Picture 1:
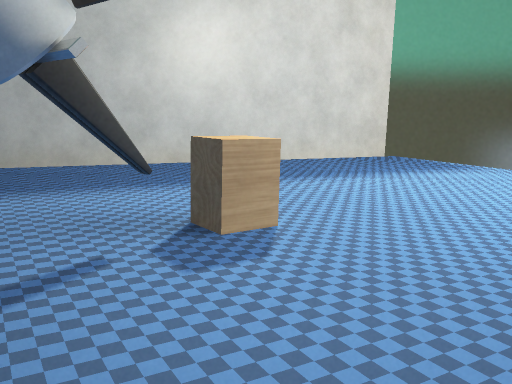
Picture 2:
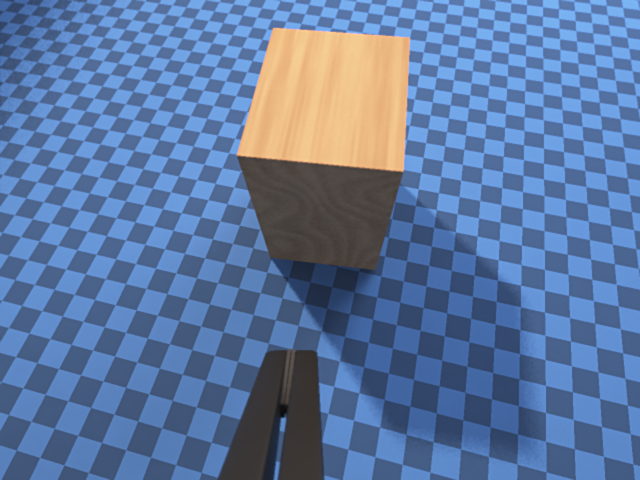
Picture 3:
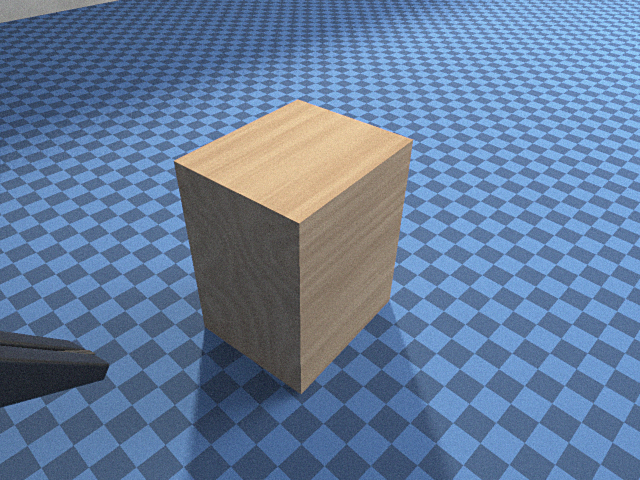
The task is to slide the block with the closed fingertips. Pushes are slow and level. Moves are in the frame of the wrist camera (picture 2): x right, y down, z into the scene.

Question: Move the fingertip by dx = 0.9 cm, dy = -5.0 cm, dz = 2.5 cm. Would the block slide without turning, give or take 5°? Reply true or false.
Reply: true

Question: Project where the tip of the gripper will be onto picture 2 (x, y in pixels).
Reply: [324, 189]

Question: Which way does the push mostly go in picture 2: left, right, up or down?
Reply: up

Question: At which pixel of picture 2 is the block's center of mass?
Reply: [330, 163]

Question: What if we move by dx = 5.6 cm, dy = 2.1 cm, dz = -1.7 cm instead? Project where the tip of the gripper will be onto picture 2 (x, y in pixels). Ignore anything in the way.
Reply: [516, 460]

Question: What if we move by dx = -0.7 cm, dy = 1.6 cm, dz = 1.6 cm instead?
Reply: [274, 390]

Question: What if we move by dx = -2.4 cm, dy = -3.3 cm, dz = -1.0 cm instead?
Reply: [196, 241]

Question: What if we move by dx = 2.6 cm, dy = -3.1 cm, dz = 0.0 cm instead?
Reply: [382, 247]
